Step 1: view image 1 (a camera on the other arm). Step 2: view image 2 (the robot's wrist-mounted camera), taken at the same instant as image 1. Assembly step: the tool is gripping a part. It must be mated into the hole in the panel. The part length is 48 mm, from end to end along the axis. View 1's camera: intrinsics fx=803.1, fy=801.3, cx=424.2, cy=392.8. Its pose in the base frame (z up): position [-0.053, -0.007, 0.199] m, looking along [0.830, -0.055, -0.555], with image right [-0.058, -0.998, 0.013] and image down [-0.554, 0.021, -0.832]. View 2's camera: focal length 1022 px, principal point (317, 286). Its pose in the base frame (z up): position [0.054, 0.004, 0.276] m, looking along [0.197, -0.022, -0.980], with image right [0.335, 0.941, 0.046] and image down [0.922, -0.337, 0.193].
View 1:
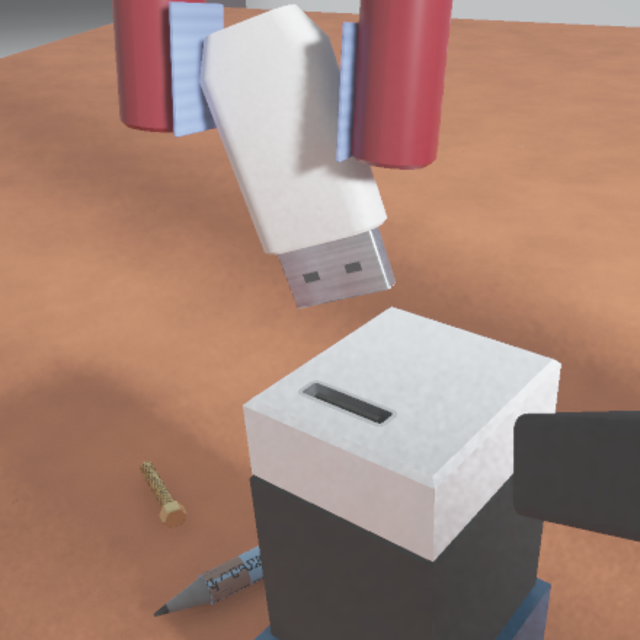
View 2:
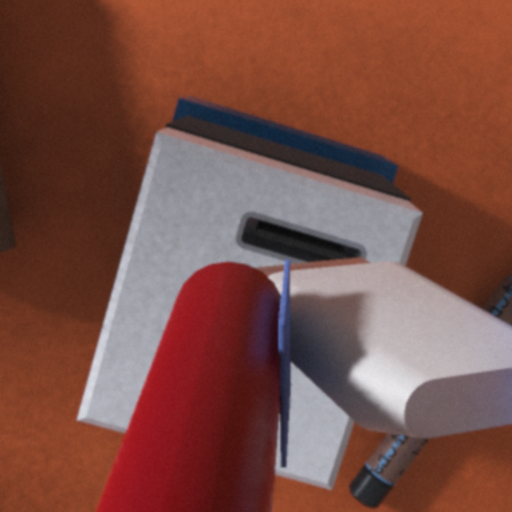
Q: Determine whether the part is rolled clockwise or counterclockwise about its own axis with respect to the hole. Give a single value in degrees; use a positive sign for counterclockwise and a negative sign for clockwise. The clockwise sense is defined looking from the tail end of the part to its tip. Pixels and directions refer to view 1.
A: 17

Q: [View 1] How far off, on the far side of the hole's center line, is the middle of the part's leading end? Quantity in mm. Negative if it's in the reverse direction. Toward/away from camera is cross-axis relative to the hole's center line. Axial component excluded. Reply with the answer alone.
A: 0

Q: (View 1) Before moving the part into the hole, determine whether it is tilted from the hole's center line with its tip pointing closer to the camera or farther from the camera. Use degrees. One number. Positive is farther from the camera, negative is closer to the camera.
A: -14

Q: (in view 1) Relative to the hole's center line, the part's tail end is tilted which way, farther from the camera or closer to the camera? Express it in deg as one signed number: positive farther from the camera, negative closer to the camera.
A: 14
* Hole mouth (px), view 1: (346, 402)
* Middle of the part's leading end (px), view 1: (346, 296)
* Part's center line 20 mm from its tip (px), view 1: (308, 189)
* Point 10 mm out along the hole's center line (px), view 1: (344, 359)
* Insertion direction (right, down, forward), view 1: [-0.01, 0.83, 0.55]
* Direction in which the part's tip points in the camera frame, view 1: [0.29, 0.89, 0.36]
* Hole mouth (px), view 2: (301, 246)
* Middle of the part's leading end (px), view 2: (302, 276)
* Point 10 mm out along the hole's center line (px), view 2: (303, 255)
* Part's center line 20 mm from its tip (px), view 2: (361, 318)
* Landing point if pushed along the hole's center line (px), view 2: (297, 250)
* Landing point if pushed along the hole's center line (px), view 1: (350, 401)

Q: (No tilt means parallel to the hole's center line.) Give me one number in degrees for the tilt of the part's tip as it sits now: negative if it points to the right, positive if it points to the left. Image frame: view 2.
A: +20°

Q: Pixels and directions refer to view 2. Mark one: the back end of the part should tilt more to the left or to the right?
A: left

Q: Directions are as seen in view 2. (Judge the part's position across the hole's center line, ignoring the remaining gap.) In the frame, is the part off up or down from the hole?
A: down

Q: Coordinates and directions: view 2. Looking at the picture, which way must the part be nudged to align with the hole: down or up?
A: Up
